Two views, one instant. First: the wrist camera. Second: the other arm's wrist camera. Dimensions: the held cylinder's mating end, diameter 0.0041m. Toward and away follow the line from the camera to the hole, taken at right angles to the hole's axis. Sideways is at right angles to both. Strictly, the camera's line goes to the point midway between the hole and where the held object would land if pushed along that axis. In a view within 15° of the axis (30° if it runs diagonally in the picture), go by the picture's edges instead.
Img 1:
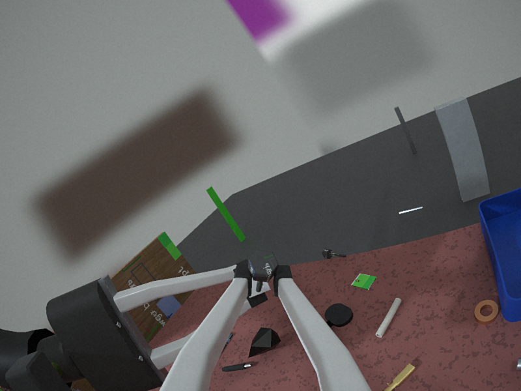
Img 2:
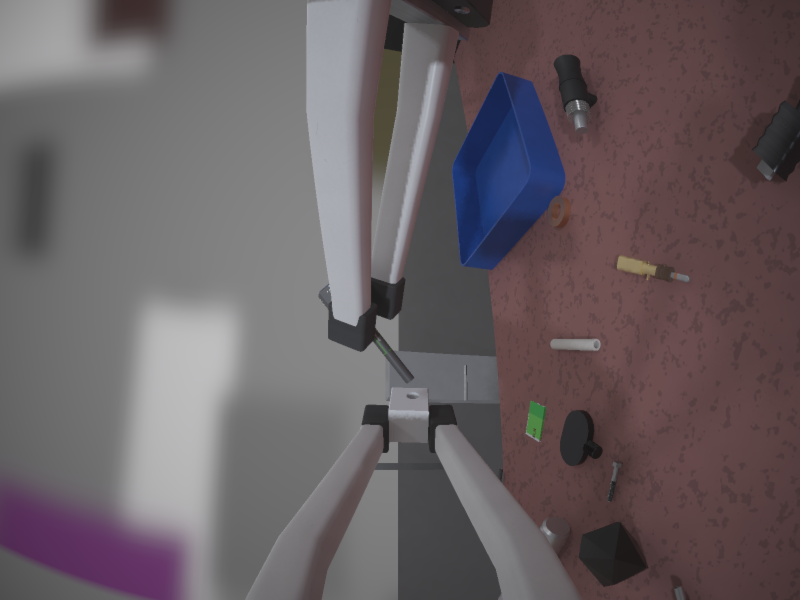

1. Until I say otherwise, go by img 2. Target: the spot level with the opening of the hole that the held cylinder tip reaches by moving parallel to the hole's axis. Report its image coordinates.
(410, 399)
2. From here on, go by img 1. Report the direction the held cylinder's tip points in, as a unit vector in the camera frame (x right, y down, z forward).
[-0.07, 0.65, 0.76]
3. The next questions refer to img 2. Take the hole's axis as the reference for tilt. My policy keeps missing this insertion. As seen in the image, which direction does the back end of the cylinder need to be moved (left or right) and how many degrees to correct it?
Right, 37.7 degrees
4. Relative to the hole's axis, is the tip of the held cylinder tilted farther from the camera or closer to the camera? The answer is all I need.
closer
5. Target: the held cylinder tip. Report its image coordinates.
(410, 380)
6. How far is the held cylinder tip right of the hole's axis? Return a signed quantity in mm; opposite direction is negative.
-1.1
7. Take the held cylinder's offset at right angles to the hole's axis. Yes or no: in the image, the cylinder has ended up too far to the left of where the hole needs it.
Yes
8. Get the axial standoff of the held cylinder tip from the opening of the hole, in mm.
8.9
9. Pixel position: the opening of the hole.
(412, 395)
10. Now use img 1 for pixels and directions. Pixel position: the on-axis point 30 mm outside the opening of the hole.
(266, 300)
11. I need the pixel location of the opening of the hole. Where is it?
(260, 285)
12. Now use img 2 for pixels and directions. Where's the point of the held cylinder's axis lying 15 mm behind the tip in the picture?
(387, 351)
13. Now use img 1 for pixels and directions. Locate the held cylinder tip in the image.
(258, 289)
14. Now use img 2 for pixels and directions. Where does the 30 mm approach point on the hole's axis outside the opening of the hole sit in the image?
(413, 329)
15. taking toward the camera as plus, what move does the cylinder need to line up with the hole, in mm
-2.6 mm
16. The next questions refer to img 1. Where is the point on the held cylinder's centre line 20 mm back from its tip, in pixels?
(260, 280)
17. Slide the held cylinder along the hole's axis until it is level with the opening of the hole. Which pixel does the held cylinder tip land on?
(256, 286)
